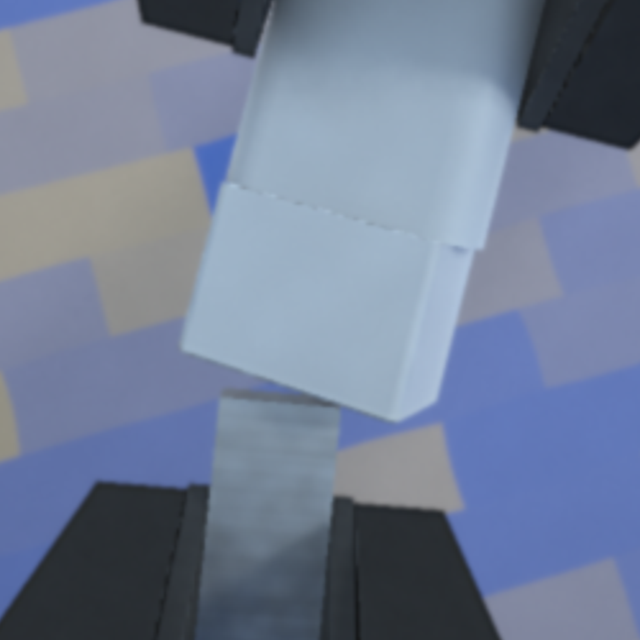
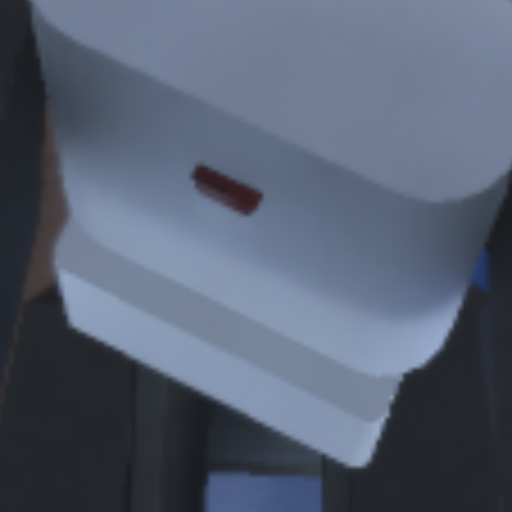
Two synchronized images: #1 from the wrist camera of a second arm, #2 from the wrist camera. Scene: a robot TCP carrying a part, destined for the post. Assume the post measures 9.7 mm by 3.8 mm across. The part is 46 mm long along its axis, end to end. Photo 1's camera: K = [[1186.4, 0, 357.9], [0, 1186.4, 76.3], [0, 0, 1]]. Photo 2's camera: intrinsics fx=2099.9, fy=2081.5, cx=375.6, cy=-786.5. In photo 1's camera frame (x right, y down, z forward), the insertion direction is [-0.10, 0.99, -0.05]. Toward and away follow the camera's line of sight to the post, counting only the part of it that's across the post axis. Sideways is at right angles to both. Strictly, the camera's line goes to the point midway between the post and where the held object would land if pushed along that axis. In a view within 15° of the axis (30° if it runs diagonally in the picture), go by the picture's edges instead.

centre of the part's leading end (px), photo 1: (309, 378)
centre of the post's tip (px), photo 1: (280, 397)
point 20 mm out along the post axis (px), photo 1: (305, 151)
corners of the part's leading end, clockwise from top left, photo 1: (173, 350), (237, 338), (437, 403), (396, 426)
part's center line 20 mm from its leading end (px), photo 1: (371, 138)
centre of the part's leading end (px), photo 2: (259, 282)
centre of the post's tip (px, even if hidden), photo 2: (227, 284)
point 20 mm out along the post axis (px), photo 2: (169, 188)
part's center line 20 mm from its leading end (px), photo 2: (267, 187)
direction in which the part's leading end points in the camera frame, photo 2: [-0.06, 0.64, 0.77]
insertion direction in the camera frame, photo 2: [0.10, 0.64, 0.76]
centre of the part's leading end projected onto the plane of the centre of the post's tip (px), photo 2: (263, 290)
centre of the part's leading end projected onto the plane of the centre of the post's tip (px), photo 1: (307, 400)

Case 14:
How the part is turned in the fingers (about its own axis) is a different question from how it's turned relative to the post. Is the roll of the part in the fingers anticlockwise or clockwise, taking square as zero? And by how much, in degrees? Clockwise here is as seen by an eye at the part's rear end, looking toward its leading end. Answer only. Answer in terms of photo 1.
20 degrees clockwise

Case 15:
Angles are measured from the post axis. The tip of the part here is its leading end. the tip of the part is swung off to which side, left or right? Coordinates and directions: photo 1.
left

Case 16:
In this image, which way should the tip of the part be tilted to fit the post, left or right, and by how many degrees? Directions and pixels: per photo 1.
Right, 9 degrees

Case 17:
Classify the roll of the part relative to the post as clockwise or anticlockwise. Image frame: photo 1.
clockwise

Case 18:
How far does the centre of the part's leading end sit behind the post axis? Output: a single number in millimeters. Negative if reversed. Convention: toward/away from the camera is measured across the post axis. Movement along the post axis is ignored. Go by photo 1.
0

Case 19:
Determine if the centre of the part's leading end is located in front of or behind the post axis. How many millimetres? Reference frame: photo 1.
0 mm

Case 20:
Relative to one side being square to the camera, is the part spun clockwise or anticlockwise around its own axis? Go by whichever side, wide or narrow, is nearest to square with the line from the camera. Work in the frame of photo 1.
clockwise

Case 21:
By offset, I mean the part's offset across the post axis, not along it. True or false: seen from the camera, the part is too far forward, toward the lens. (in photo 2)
True
